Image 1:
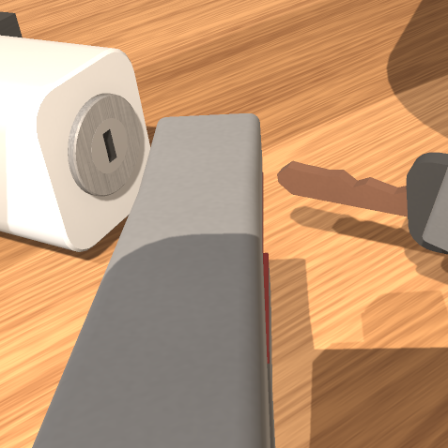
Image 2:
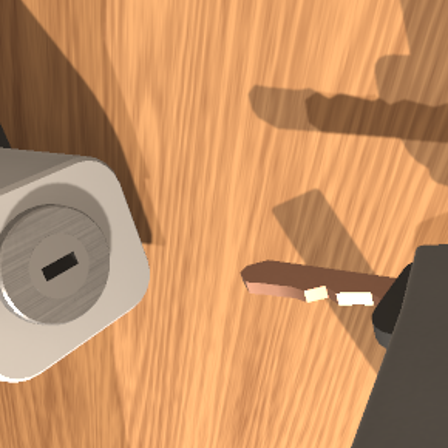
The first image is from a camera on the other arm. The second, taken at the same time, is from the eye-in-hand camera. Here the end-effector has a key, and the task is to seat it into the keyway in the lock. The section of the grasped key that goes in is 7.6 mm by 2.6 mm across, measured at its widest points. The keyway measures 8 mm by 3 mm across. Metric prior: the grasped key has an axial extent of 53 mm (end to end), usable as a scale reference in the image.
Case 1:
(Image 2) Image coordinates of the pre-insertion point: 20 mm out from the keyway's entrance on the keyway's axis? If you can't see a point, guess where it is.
(137,278)
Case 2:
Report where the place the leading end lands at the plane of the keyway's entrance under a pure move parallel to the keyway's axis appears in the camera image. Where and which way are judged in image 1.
(120,145)
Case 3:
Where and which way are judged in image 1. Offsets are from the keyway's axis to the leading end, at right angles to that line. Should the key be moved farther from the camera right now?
No
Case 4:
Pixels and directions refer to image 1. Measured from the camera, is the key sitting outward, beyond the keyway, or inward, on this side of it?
Outward
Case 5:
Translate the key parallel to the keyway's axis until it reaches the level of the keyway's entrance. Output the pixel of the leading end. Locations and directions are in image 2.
(61,247)
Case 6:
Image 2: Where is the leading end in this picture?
(245,274)
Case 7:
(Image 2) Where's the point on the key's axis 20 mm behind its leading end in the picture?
(339,288)
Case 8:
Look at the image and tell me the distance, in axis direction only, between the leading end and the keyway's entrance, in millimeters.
45
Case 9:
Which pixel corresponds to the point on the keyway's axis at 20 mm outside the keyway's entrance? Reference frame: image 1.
(177,158)
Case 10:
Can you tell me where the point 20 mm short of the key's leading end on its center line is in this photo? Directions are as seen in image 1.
(364,190)
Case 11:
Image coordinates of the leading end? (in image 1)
(280,175)
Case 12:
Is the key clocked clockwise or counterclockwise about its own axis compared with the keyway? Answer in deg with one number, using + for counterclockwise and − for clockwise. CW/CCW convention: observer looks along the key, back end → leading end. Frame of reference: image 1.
5
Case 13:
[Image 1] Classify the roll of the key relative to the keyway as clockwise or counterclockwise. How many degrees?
5 degrees counterclockwise
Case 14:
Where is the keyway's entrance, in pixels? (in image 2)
(60,266)
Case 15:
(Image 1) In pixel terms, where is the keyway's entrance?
(109,146)
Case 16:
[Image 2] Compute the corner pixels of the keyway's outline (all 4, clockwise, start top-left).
(40,269), (73,250), (78,263), (46,281)
